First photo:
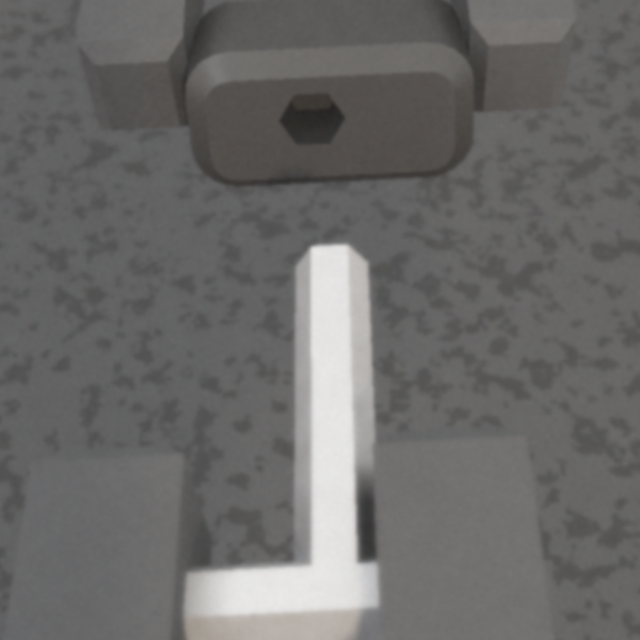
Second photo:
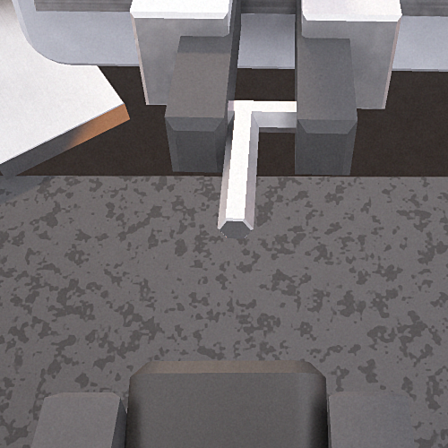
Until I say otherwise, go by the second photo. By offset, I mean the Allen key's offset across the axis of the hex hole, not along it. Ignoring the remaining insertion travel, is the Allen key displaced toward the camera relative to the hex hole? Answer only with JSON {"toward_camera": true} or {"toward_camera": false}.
{"toward_camera": false}
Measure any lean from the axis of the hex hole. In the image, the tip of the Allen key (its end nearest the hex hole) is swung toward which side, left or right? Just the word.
left
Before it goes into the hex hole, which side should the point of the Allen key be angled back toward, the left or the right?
It should be angled back toward the right.
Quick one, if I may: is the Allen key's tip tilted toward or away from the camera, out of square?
Toward
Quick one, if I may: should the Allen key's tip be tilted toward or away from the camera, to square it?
Away
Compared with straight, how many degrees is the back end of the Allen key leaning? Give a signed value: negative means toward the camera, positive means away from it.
+17°
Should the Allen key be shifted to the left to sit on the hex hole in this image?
No
